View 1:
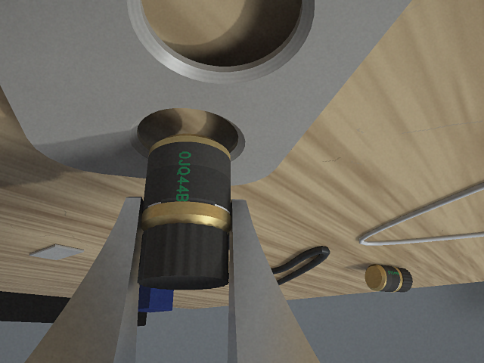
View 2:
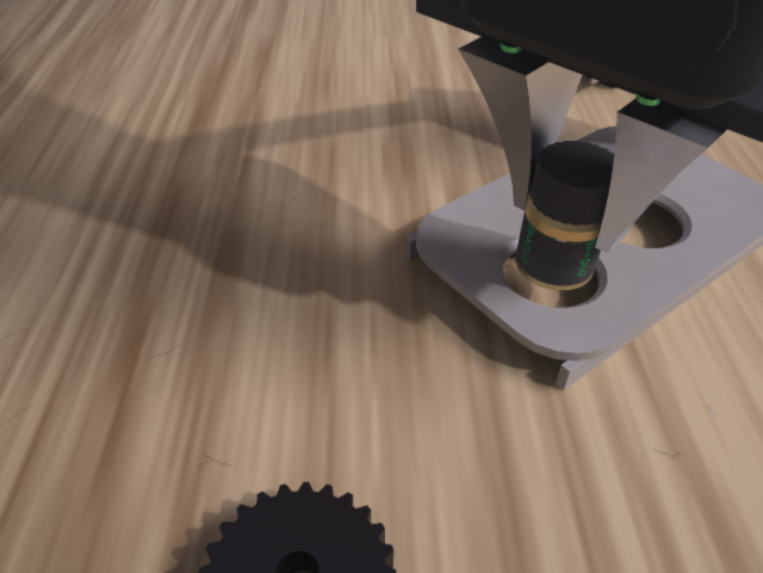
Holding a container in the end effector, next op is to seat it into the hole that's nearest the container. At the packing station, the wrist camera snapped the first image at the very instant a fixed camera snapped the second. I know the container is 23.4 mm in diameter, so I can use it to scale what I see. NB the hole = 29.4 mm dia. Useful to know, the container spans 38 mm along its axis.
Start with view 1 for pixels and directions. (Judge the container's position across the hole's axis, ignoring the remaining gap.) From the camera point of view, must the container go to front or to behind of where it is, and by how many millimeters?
To front, 1.3 mm

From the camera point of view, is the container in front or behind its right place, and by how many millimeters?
Behind, 1.3 mm

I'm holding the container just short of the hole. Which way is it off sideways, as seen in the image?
Right.
